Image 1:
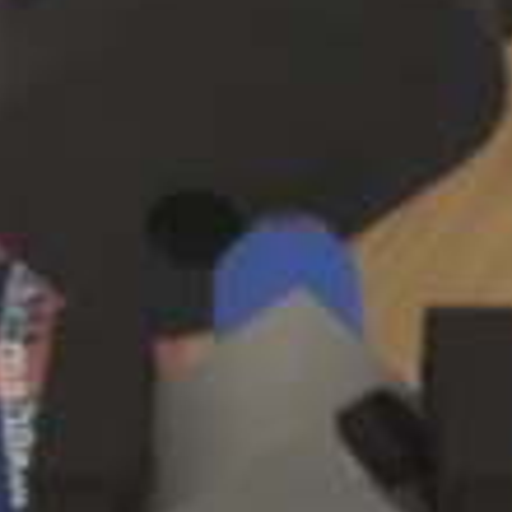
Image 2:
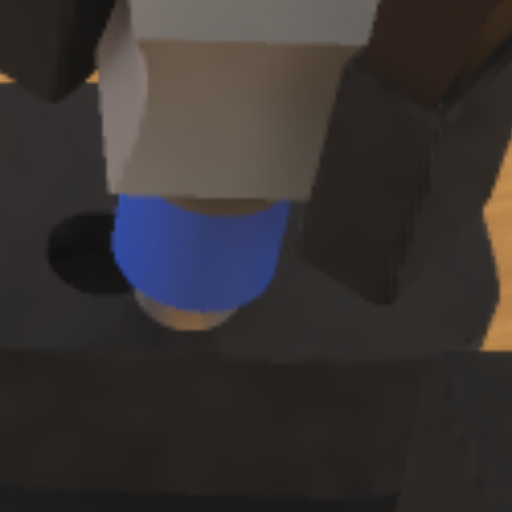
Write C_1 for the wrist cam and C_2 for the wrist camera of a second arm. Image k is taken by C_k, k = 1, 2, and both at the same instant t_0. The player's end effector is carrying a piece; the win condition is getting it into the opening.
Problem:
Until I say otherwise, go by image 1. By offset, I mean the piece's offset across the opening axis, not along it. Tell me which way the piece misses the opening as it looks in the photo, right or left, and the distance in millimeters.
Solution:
Right, 8.2 millimeters
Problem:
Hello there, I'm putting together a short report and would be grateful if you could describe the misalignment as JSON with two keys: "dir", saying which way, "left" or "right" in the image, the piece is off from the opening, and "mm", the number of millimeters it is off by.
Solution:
{"dir": "right", "mm": 8.2}
